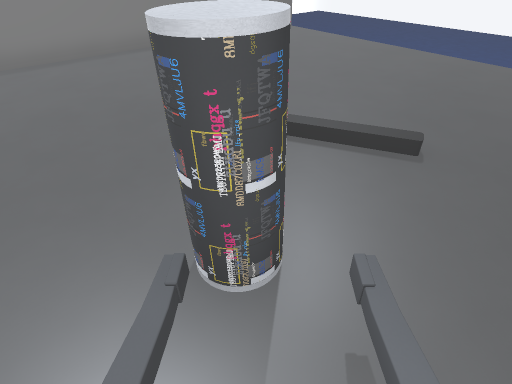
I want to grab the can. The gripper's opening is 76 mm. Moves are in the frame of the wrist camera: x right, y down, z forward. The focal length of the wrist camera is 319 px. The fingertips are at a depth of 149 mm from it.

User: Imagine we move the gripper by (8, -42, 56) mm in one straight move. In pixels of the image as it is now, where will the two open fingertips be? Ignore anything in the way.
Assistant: (218, 178) and (336, 177)

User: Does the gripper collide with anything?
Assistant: Yes.

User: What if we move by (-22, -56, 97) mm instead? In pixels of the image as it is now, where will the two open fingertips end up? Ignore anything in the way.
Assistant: (185, 163) and (284, 162)

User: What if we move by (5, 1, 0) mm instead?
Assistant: (199, 264) and (362, 264)

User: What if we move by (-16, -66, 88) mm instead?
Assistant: (191, 147) and (293, 146)

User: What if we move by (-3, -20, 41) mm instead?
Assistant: (196, 214) and (324, 213)

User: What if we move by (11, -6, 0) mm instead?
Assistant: (210, 249) and (373, 250)

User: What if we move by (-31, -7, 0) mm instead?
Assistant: (122, 247) and (284, 248)
